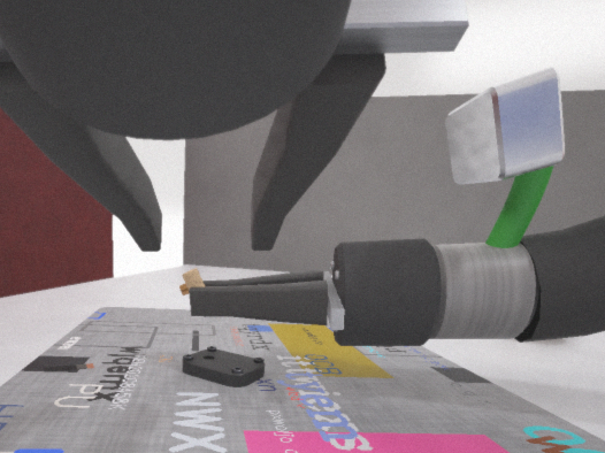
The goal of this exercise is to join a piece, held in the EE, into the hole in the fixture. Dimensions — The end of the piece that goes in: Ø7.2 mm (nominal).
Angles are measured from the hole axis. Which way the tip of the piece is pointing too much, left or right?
It points too much to the right.

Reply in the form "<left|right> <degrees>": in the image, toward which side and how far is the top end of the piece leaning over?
left 26

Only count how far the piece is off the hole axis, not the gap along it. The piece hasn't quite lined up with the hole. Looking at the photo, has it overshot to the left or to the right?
It has overshot to the left.

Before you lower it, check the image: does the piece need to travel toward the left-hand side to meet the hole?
No

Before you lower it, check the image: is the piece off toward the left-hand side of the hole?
Yes
